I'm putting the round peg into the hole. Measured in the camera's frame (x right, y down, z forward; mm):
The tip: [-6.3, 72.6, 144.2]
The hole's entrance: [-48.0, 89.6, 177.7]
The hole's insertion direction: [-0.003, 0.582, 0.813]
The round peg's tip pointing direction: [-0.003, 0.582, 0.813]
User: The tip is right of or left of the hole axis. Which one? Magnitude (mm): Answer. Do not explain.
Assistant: 41.6 mm right
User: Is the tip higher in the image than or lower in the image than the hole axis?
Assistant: Lower
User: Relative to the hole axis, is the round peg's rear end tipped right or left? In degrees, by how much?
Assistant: 0.0°
